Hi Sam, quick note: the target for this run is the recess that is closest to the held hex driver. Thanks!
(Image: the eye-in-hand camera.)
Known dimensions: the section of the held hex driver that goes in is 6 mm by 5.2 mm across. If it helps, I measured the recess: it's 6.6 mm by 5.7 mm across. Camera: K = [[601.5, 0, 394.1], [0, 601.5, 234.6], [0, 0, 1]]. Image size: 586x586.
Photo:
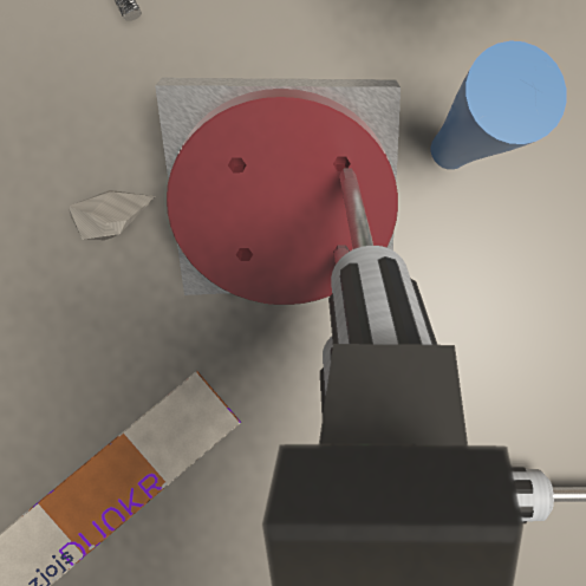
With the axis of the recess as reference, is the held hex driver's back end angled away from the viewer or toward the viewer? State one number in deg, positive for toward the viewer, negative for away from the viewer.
-1.0

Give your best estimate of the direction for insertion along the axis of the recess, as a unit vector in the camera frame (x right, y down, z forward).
[-0.15, -0.46, 0.88]

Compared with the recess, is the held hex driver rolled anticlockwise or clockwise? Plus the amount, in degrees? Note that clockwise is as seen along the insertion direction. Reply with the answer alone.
anticlockwise, 2.2 degrees

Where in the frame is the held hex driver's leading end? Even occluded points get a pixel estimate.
[347, 174]

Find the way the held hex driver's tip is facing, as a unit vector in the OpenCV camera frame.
[-0.15, -0.47, 0.87]

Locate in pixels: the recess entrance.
[341, 164]

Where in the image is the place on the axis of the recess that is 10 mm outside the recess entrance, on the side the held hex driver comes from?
[343, 174]

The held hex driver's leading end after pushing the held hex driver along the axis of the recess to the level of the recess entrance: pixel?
[346, 170]

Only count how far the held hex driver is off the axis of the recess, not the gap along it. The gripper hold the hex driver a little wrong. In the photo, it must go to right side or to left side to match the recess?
Left side

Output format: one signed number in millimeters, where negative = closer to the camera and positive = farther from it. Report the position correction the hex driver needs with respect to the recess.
-2.9

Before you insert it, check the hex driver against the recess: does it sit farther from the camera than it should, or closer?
Farther

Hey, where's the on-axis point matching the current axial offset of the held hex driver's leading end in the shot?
[342, 168]

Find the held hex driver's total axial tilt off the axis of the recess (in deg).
1.0 degrees
